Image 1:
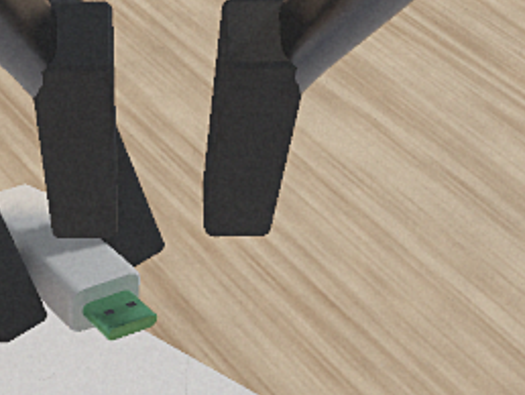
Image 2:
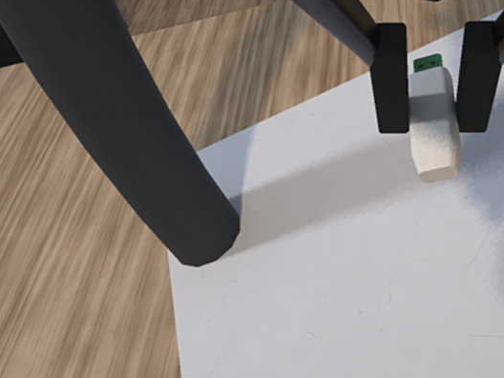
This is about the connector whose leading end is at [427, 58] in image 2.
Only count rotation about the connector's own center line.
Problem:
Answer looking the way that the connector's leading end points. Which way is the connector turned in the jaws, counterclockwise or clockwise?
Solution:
counterclockwise

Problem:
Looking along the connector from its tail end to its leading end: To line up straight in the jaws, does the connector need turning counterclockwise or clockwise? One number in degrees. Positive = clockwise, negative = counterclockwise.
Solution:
+17.8

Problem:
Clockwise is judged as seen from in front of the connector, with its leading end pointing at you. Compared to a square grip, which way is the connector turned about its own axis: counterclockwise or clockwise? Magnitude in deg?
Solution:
clockwise, 17.8 degrees

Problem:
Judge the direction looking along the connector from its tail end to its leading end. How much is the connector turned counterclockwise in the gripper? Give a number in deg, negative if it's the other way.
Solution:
+17.8
